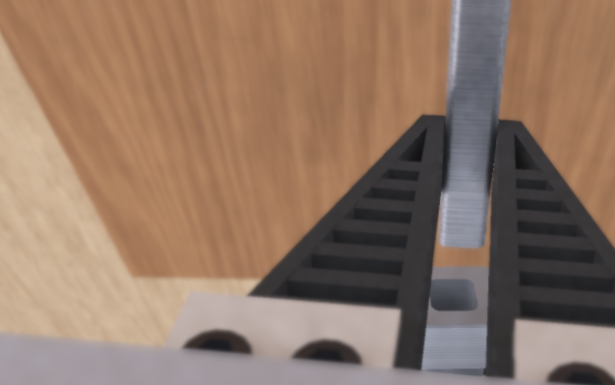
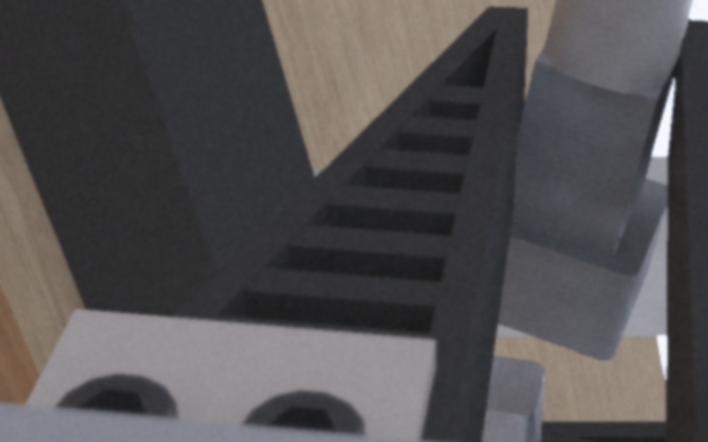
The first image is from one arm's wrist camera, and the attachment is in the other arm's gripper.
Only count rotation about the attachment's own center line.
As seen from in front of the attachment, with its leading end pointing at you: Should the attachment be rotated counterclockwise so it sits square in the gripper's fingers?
no

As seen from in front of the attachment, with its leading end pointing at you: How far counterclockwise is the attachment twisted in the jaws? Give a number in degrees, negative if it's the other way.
12

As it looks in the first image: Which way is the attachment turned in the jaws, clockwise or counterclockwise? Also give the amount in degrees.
counterclockwise, 12°
